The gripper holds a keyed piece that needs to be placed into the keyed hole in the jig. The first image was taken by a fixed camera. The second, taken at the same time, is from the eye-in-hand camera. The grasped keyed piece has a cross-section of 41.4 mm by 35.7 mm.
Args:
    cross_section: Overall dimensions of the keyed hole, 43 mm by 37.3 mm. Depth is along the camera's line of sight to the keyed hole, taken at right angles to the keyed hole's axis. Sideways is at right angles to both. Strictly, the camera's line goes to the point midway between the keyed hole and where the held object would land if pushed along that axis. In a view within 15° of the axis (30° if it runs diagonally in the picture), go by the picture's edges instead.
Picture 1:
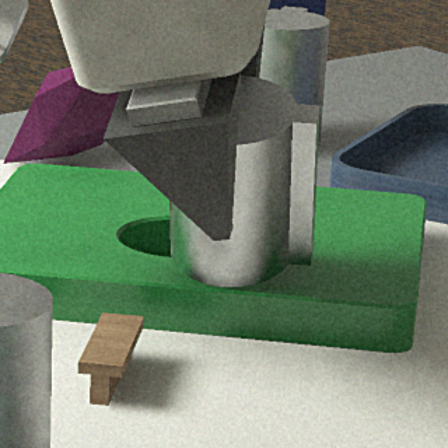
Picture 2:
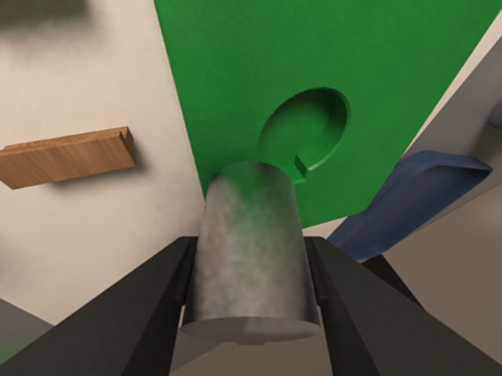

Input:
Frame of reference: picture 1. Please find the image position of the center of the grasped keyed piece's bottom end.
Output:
(231, 250)
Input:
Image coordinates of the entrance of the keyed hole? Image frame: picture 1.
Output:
(179, 236)
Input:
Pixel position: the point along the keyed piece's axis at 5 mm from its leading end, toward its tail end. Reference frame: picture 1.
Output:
(231, 236)
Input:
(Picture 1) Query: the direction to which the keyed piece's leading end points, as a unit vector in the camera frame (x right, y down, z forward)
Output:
[0.06, 0.75, 0.66]
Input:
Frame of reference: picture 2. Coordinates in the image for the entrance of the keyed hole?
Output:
(304, 139)
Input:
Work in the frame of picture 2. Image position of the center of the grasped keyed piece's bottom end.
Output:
(251, 194)
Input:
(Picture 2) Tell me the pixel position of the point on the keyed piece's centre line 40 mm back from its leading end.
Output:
(251, 299)
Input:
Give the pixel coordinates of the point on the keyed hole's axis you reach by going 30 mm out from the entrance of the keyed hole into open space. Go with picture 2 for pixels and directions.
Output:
(351, 194)
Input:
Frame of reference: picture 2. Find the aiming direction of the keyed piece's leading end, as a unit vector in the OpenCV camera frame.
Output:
[0.00, -0.73, 0.69]
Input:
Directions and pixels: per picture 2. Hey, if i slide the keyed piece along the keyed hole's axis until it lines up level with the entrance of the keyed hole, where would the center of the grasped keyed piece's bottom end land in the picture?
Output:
(247, 185)
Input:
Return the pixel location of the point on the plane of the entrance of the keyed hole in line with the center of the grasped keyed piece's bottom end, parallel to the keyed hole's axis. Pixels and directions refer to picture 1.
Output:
(230, 267)
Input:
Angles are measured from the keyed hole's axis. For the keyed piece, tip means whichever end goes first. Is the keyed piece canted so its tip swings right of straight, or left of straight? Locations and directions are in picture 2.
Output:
Right
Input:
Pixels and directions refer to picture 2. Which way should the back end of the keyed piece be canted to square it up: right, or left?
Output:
It should be canted right.
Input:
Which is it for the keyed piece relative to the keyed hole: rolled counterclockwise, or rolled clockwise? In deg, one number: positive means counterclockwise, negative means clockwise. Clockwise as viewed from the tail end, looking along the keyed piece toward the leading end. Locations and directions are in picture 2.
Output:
0
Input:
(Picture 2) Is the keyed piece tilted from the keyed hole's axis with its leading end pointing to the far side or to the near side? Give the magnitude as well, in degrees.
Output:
Far side, 9°
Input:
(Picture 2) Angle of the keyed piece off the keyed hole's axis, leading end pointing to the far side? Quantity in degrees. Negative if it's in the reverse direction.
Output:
+9
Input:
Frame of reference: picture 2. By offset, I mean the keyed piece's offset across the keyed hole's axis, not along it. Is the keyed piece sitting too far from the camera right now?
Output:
Yes
